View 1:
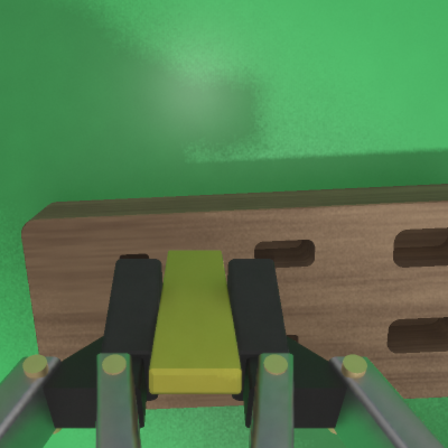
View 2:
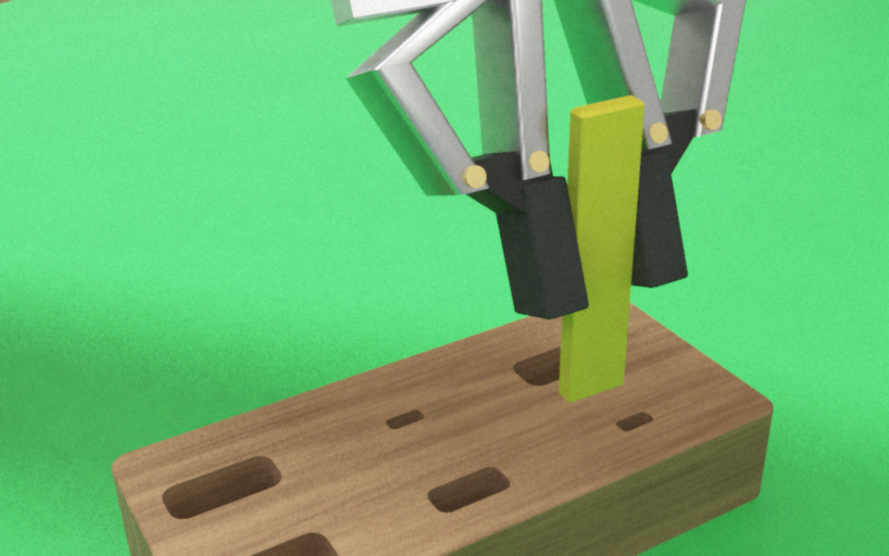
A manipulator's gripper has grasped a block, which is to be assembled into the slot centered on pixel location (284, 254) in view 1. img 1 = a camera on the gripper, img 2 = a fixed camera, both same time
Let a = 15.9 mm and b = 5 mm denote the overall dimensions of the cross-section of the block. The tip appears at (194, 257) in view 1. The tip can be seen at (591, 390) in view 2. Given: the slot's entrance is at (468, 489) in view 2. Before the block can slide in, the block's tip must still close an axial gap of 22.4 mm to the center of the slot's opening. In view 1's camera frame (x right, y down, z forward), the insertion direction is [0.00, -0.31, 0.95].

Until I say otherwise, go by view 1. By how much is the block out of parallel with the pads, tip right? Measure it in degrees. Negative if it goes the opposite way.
0
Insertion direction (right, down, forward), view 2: [0.02, 0.87, 0.50]
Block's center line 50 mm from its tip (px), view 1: (195, 327)

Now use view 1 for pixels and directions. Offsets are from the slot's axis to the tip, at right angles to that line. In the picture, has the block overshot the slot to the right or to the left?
It has overshot to the left.
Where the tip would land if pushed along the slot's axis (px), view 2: (587, 463)
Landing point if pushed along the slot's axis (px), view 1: (194, 237)
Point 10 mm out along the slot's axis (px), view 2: (468, 457)

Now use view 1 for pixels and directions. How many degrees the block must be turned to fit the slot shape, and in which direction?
3° counterclockwise

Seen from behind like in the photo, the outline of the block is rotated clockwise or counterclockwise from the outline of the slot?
clockwise
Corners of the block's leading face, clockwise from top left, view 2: (562, 395), (611, 378), (620, 385), (570, 403)

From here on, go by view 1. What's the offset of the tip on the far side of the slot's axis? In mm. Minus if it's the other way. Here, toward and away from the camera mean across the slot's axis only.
-14

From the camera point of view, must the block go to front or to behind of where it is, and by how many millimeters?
To behind, 14 mm
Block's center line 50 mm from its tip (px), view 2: (602, 203)
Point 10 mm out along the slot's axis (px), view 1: (289, 263)

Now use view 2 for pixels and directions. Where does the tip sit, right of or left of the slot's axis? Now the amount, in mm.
Right, 29 mm

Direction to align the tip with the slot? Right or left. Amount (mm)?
Left, 29 mm

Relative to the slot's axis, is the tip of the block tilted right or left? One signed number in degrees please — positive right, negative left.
0
